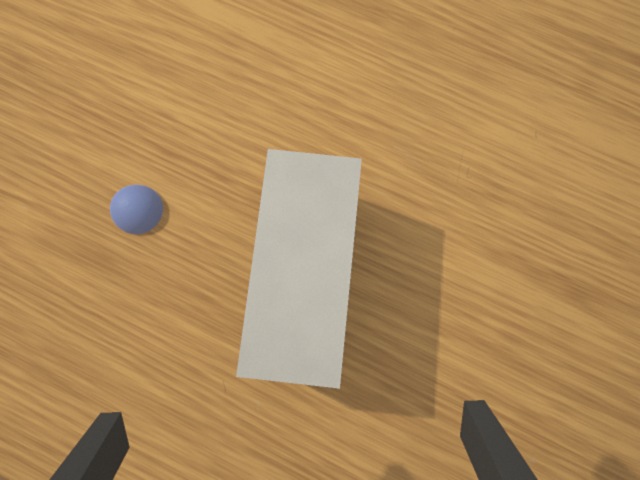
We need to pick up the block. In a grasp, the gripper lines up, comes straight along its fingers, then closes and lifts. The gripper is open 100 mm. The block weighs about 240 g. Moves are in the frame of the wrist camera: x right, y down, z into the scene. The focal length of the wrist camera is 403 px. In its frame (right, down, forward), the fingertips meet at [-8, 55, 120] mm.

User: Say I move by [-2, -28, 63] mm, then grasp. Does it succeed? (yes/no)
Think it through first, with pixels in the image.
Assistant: Open fingertips: [188, 302] and [409, 296]
Their height above the table: 53 mm
Way in: clear.
The fingers overlap it by 12 mm from their tips.
Width at the pads: 46 mm
Once gripped, the pads press on it about 10° from head-on.
Weight: about 240 g
Center of mass: [304, 269]
The pads can hold that.
Answer: yes
